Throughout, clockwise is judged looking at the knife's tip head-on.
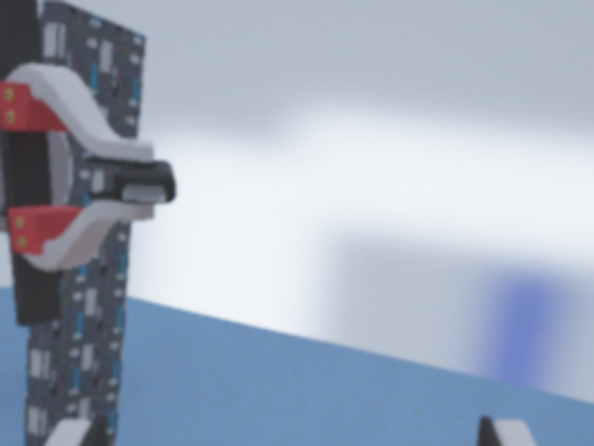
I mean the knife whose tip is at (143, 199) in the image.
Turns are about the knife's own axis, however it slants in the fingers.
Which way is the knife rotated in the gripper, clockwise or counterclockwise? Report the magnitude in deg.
0°
